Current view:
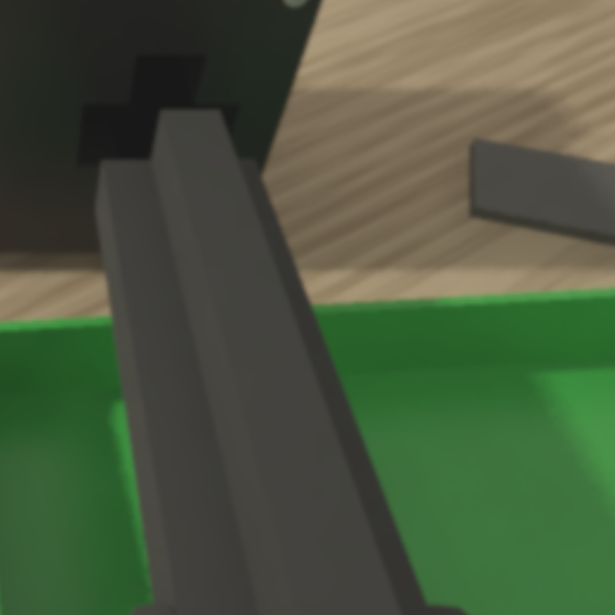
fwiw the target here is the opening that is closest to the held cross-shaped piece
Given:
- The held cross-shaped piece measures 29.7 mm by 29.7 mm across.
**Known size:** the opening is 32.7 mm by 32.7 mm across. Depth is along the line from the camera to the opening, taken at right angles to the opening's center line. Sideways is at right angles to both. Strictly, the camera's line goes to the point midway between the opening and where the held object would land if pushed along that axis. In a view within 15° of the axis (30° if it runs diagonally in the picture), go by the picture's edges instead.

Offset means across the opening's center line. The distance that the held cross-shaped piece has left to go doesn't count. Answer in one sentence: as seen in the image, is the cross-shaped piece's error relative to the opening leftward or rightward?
Its error is rightward.
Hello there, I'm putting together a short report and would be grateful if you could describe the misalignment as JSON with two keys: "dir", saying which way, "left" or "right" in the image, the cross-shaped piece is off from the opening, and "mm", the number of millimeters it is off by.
{"dir": "right", "mm": 1.0}
